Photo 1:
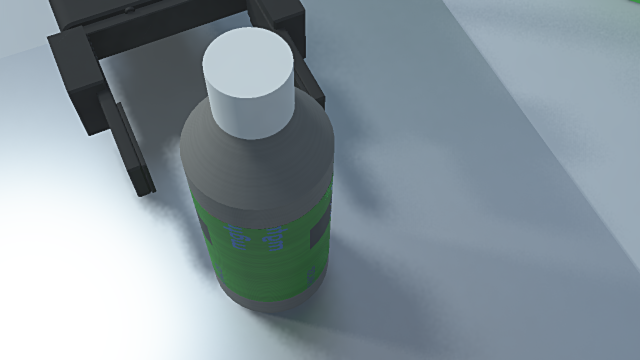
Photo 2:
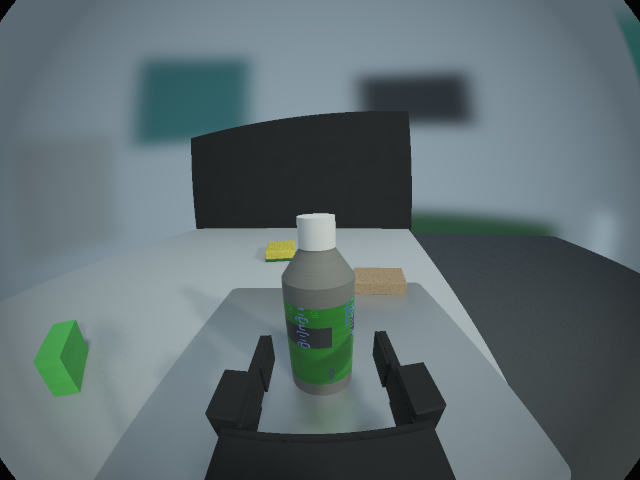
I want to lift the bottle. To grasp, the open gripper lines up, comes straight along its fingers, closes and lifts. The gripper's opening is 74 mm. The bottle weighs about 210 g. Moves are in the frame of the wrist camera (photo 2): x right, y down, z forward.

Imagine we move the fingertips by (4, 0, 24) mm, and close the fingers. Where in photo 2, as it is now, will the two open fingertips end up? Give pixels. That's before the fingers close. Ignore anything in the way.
(282, 335) and (371, 332)

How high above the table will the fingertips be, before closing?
54 mm

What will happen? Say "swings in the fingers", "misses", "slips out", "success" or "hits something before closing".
success
